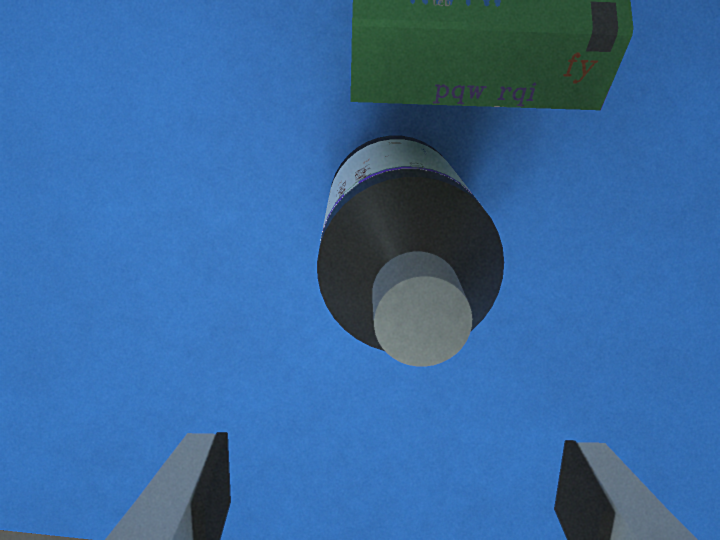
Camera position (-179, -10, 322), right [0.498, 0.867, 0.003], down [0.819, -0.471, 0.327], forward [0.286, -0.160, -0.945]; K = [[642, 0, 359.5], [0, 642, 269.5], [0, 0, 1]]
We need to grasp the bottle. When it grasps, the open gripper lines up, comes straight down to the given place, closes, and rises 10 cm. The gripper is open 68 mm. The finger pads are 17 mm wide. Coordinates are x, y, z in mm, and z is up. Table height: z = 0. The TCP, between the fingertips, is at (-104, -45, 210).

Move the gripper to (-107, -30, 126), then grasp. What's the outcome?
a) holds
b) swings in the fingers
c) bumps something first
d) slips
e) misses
a
